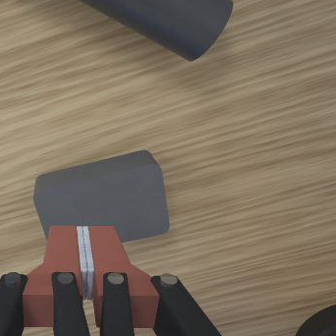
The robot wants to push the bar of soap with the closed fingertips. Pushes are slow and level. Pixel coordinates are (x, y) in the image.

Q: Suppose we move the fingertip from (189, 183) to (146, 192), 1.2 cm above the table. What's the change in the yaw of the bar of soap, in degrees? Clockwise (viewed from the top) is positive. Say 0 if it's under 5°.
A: 0
